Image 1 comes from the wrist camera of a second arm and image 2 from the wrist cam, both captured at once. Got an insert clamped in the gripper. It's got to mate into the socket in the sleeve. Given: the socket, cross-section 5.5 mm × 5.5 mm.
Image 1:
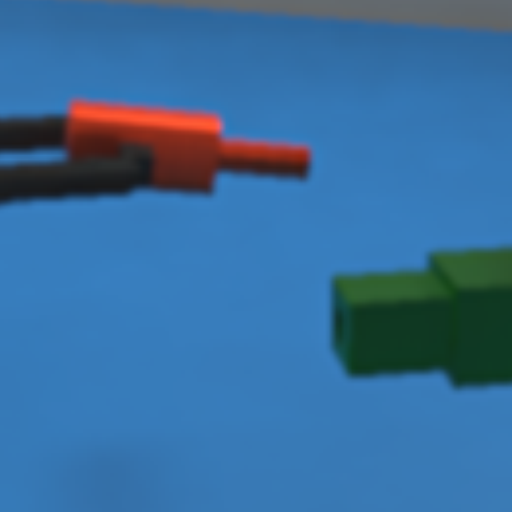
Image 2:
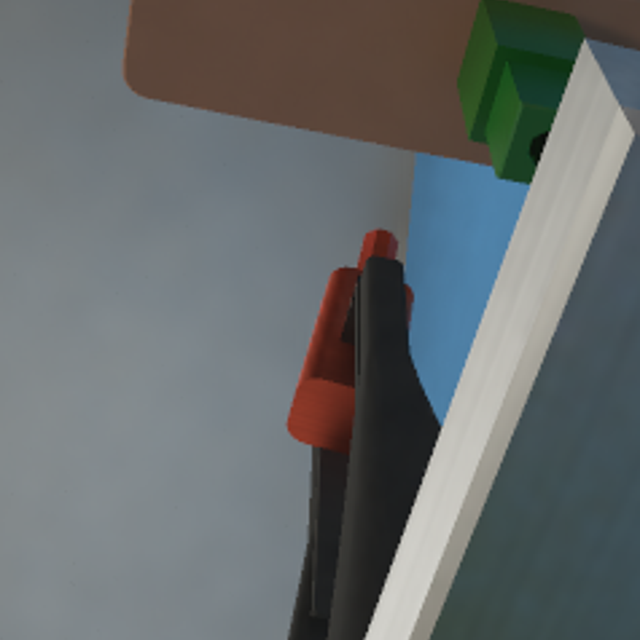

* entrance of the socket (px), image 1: (338, 326)
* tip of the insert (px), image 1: (307, 163)
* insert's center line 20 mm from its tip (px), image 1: (179, 152)
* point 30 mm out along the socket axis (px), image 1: (138, 340)
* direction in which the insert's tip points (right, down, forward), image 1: [0.99, 0.08, 0.13]
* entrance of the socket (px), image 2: (550, 150)
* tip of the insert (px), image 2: (380, 243)
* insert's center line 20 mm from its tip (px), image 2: (361, 328)
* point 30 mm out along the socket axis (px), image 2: (591, 267)
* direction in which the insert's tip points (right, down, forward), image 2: [0.14, -0.51, 0.85]
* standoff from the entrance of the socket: 1 mm
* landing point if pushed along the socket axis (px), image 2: (380, 240)
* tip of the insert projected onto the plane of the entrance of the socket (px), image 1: (312, 163)

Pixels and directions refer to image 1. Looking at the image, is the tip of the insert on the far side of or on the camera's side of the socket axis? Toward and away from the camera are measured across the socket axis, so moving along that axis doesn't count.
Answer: far side

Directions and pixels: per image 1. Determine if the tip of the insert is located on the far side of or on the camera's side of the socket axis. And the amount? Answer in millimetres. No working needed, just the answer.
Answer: 11 mm to the far side

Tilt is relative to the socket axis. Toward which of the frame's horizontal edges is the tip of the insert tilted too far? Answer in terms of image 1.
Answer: Toward the bottom edge

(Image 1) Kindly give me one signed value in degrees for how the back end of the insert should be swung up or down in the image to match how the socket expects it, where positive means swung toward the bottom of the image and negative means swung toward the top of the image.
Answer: +8°

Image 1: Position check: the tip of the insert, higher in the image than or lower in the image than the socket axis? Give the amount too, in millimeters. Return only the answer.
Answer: 25 mm higher

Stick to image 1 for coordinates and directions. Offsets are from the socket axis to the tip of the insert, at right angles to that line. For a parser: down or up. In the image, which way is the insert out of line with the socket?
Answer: up

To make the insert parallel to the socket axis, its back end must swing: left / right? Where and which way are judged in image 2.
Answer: right

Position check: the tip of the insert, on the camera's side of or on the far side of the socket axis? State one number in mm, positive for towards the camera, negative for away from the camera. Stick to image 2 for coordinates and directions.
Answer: -10
